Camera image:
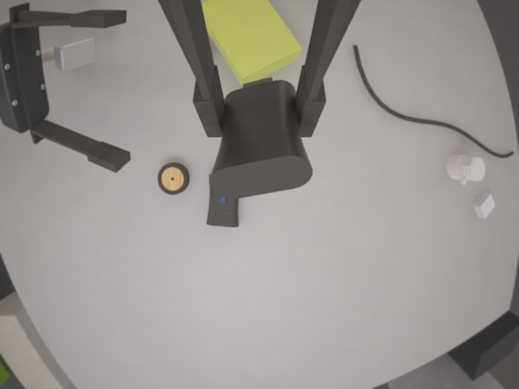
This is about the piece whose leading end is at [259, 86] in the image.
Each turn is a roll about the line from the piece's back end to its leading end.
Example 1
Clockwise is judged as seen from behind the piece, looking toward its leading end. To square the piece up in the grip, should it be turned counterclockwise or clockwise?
Clockwise
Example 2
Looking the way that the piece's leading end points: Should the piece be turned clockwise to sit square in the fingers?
Yes
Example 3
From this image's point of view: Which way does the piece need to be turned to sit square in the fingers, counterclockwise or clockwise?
Clockwise
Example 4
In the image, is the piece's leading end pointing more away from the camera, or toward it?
Away
